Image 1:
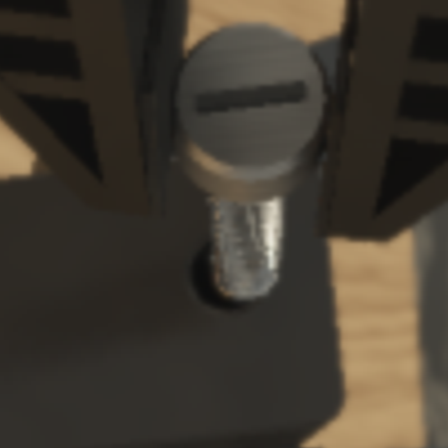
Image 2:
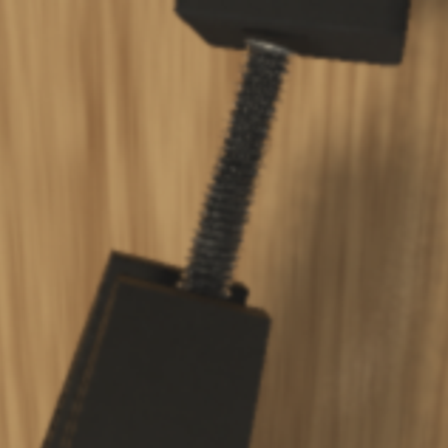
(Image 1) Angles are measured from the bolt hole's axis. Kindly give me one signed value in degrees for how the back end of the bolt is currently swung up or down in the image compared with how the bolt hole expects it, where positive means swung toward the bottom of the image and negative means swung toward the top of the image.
-9°
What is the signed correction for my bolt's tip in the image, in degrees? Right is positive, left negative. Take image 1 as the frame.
-4°
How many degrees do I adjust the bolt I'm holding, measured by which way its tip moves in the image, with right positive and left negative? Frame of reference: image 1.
-4°
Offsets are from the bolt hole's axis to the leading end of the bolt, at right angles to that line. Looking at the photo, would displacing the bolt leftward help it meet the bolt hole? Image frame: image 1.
Yes
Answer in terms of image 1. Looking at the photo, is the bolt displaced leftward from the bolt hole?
No
